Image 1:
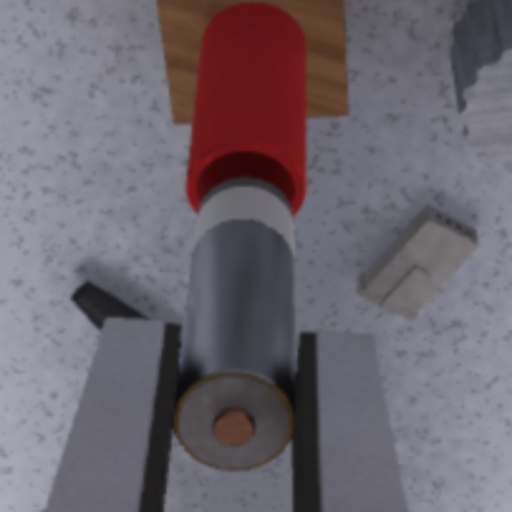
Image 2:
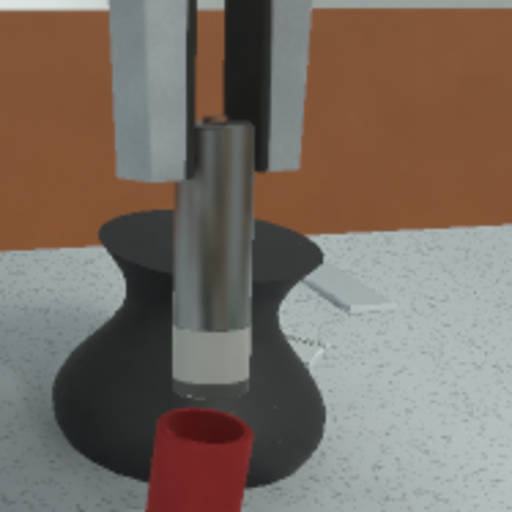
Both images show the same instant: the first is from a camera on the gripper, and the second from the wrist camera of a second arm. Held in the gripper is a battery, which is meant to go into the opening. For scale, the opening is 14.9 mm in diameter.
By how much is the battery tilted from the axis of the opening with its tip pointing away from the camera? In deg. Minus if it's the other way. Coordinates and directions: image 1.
11
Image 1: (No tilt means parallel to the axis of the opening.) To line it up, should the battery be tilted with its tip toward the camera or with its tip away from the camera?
Tilt it 11° with its tip toward the camera.
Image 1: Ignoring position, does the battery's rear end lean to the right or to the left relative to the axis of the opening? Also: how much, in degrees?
0°
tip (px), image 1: (245, 220)
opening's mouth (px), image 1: (245, 190)
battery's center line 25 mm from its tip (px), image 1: (240, 309)
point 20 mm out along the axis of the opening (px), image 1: (240, 278)
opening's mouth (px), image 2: (205, 426)
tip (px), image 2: (210, 391)
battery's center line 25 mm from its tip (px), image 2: (212, 260)
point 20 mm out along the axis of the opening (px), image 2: (219, 329)
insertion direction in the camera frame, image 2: [-0.05, 0.90, 0.44]
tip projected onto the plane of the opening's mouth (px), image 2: (205, 426)
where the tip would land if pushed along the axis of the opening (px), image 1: (247, 189)
